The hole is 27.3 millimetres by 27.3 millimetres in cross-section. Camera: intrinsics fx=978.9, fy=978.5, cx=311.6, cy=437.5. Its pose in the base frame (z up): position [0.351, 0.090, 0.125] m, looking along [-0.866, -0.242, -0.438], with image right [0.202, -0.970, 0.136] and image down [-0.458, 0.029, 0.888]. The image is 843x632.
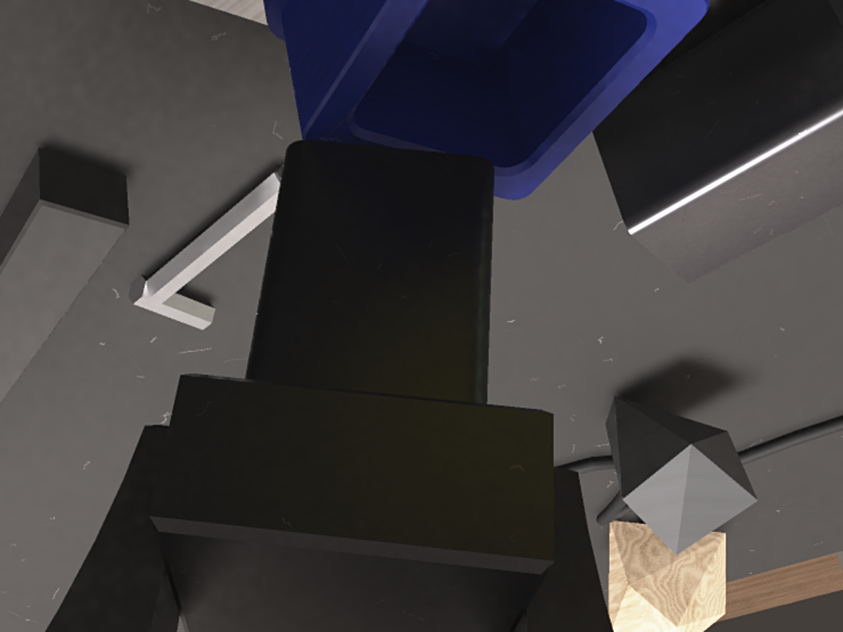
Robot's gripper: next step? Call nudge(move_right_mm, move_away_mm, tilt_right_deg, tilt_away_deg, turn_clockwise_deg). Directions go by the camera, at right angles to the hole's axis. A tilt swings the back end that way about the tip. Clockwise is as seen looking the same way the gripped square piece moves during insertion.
nudge(18.3, -15.1, 13, 8, 27)
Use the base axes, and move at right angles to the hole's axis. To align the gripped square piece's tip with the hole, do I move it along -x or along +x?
+x
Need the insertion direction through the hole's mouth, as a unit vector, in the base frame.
[0.00, 0.00, -1.00]
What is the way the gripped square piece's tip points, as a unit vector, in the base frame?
[-0.01, -0.26, -0.97]
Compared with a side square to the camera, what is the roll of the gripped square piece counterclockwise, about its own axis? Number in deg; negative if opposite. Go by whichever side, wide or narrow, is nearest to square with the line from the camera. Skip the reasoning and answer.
0
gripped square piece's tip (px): [383, 221]
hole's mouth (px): [497, 78]
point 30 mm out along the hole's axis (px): [558, 281]
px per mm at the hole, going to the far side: 6.0
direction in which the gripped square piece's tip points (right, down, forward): [0.12, -0.86, 0.50]
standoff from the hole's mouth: 4.1 mm
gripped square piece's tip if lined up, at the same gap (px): [505, 103]
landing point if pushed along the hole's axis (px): [378, 197]
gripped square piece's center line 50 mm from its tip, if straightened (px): [457, 569]
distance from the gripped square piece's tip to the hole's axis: 23.8 mm
